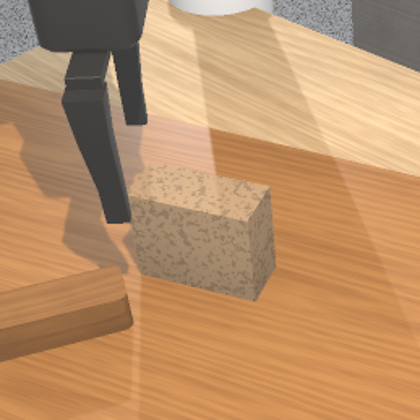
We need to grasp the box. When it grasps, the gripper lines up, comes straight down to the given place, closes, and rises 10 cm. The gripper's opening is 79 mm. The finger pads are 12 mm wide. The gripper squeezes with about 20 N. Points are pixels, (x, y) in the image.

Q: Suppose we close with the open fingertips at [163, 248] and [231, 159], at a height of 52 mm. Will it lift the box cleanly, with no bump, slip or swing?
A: Yes.
